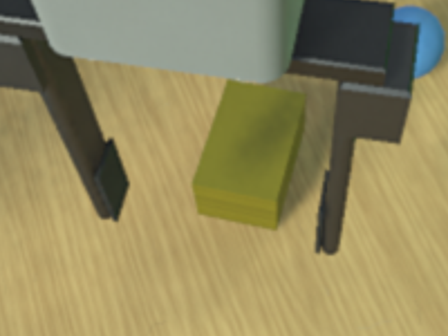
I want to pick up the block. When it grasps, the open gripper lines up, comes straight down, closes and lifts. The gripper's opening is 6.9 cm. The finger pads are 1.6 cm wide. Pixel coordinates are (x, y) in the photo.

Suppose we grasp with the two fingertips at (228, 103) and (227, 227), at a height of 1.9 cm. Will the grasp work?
No.
